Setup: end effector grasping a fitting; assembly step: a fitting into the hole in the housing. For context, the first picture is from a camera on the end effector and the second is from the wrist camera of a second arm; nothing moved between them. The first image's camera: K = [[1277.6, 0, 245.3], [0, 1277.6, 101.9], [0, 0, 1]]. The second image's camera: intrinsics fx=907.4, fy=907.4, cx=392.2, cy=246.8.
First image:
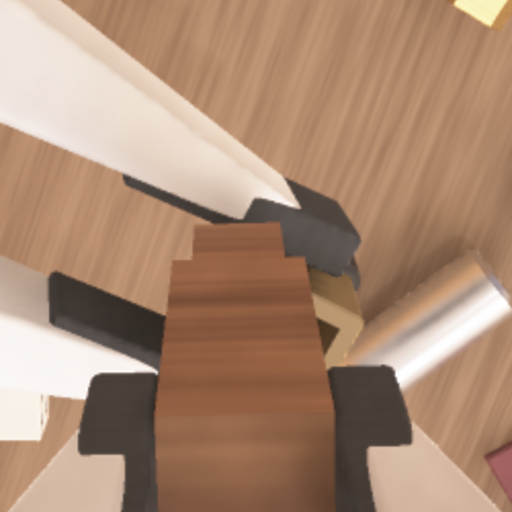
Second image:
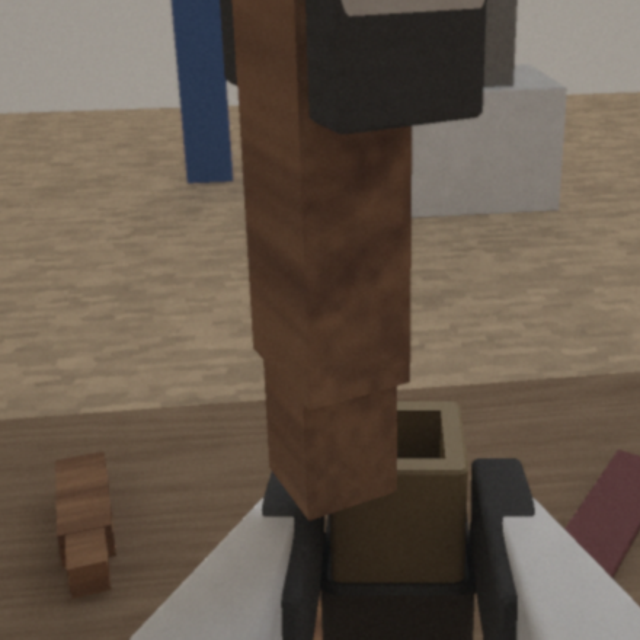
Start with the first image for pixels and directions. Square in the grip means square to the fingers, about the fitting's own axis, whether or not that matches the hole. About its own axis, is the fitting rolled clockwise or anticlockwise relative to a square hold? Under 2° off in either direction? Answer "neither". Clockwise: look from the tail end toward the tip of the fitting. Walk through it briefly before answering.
Across its tip, its midline runs from [197, 264] to [278, 261]
Square in the fingers, that would run from [197, 264] to [278, 261]
So it's rolled about 0°
=> neither

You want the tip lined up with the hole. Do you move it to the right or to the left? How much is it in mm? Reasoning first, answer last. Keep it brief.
Tip at [238, 262], hole at [281, 346]
Gap along the axis ≈ 0.2 mm
Pushed straight in, it lands at [238, 262]
Its miss has a component of 36.6 px to the left
Scale that way ≈ 7.14 px/mm
Offset = 36.6 / 7.14 = 5.1 mm
=> right, 5.1 mm

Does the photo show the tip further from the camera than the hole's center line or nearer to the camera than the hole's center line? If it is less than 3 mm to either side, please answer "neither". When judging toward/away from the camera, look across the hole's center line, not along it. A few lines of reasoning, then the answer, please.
The first image: tip at [238, 262], hole at [281, 346]
The second image: tip at [332, 481], hole at [397, 433]
Let g be the gap along the axis, d the offset away from the first image's camera, and s the offset to the right in the first image
s ≈ -5.1 mm
In the first image it looks -12.0 mm out along the axis: 0.39 g + 0.92 d + 0.03 s = -12.0
In the second image it looks -5.9 mm out along the axis: 0.85 g + 0.29 d + 0.45 s = -5.9
Solving: g = 0.2 mm, d = -13.0 mm
=> nearer

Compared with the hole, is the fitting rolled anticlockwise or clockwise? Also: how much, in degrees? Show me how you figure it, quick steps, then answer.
Across its tip, its midline runs from [197, 264] to [278, 261]
Matched to the hole, that would run from [202, 245] to [273, 280]
So it's rolled about 29° anticlockwise
=> anticlockwise, 29°

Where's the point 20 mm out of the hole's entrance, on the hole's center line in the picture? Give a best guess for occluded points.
[288, 409]

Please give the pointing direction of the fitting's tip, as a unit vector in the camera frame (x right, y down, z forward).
[-0.02, -0.21, 0.98]

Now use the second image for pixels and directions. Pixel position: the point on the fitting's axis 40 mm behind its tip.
[323, 168]

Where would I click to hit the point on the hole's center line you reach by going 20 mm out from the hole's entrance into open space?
[398, 297]

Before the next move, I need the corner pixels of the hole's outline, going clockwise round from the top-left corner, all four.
[354, 409], [440, 409], [445, 459], [350, 459]

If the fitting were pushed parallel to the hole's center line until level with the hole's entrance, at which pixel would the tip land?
[332, 482]
